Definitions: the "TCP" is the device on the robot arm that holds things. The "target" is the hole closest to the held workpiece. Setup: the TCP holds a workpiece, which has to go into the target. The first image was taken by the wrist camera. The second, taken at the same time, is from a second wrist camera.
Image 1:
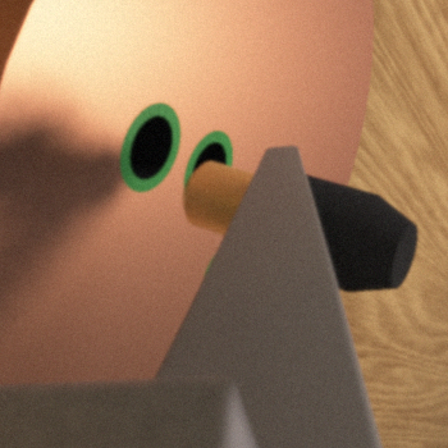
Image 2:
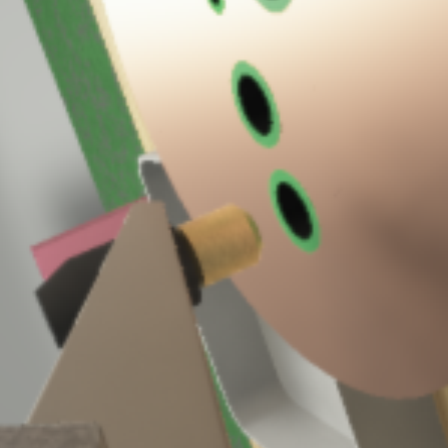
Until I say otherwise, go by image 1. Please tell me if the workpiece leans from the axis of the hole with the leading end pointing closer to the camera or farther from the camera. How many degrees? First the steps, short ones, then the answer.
Leading end at (195, 191)
30 mm back along its center line: (352, 239)
If it were straight, that would be at (348, 246)
The difference has a component of 1.3 px farther from the camera
At about 2.26 px/mm, that's 1.3 / 2.26 = 0.6 mm
Its tail end leans asin(0.6 / 30) = 1° that way, so its leading end points closer to the camera
=> closer, 1 degree

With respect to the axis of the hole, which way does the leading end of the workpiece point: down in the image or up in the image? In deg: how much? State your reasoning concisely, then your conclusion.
Leading end at (195, 191)
30 mm back along its center line: (352, 239)
If it were straight, that would be at (348, 246)
The difference has a component of 7.4 px up in the image
At about 6.35 px/mm, that's 7.4 / 6.35 = 1.2 mm
Its tail end leans asin(1.2 / 30) = 2° that way, so its leading end points down in the image
=> down, 2 degrees

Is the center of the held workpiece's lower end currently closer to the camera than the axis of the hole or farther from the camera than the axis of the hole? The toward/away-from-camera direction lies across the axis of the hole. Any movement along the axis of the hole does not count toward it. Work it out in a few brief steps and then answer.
Image 1: leading end at (195, 191), hole at (151, 147)
Image 2: leading end at (250, 230), hole at (293, 211)
Let g be the gap along the axis, d the offset away from image 1's camera, and s the offset downward in image 1
s ≈ 4.6 mm
In image 1 it looks 9.6 mm out along the axis: 0.81 g + 0.59 d - 0.01 s = 9.6
In image 2 it looks -0.1 mm across the axis (down is positive): -0.98 d + 0.21 s = -0.1
Solving: g = 11.1 mm, d = 1.1 mm
=> farther
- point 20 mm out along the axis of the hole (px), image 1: (244, 179)
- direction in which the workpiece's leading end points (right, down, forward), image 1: [-0.87, -0.25, 0.43]
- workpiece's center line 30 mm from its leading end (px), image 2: (95, 298)
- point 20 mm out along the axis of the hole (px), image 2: (200, 255)
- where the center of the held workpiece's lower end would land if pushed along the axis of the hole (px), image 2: (303, 206)
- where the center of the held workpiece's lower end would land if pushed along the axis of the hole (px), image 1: (146, 173)

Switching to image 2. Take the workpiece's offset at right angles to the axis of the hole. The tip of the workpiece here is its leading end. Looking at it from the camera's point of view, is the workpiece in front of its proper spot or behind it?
front

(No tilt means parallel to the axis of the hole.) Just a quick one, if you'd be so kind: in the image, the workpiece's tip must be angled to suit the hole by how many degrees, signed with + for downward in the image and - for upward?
-2°

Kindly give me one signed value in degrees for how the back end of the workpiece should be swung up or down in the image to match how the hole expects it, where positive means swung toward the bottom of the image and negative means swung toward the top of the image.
+2°
